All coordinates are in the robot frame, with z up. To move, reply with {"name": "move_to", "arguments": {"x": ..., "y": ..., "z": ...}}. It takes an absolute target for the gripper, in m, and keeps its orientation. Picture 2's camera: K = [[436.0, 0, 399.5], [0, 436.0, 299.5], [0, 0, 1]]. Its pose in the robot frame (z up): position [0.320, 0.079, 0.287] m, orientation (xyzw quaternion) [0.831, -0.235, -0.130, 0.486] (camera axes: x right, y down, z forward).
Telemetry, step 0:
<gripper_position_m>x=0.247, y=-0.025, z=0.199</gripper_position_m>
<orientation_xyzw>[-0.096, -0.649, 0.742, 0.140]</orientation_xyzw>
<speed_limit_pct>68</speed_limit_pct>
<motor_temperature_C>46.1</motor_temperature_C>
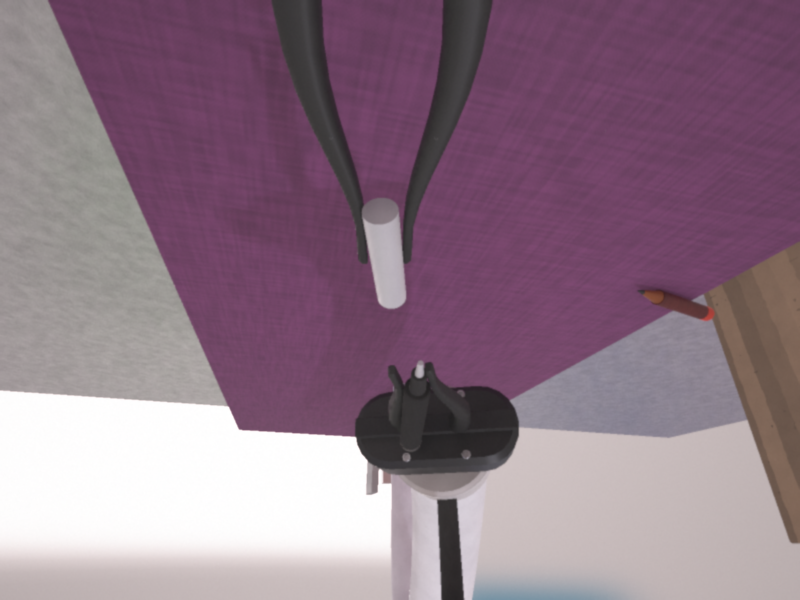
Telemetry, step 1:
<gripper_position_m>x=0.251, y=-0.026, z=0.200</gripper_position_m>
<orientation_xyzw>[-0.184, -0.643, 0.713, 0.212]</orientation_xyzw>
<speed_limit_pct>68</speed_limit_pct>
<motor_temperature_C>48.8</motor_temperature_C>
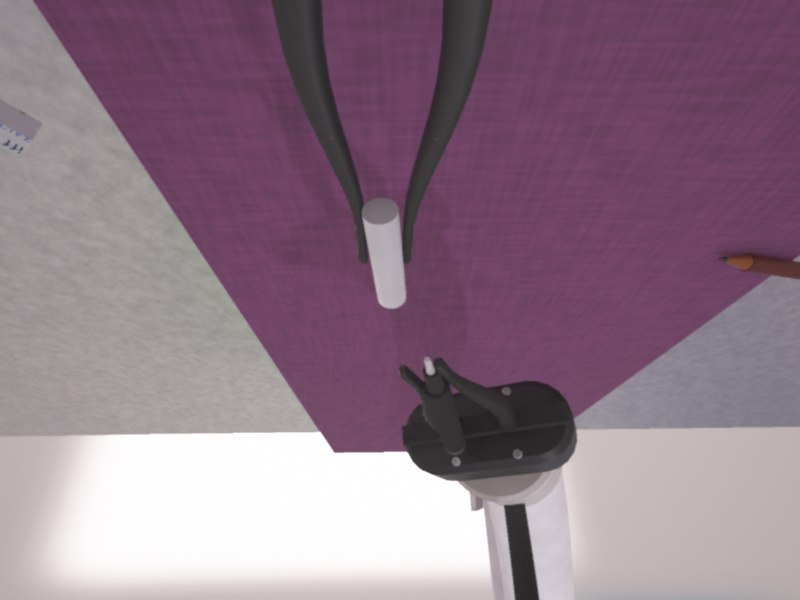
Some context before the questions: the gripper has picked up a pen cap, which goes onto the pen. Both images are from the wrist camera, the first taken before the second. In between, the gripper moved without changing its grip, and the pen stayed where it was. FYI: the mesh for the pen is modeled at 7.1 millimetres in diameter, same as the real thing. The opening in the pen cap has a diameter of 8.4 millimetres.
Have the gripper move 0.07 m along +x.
{"name": "move_to", "arguments": {"x": 0.321, "y": -0.026, "z": 0.200}}
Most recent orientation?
[-0.184, -0.643, 0.713, 0.212]
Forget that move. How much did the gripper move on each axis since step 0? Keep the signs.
x=0.004, y=-0.001, z=0.001
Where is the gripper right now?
x=0.251, y=-0.026, z=0.200
